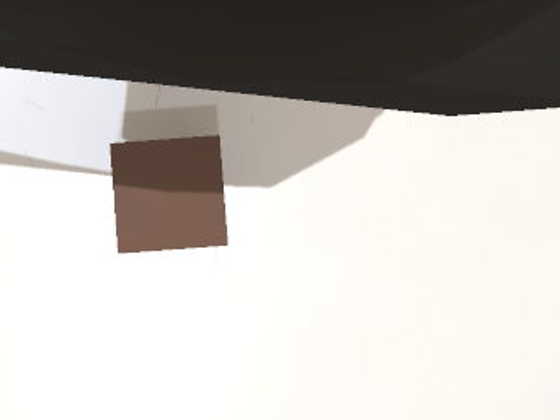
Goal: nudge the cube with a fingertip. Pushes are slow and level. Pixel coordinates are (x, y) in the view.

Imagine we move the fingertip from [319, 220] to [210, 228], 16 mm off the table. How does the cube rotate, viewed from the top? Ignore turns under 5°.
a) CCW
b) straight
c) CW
c
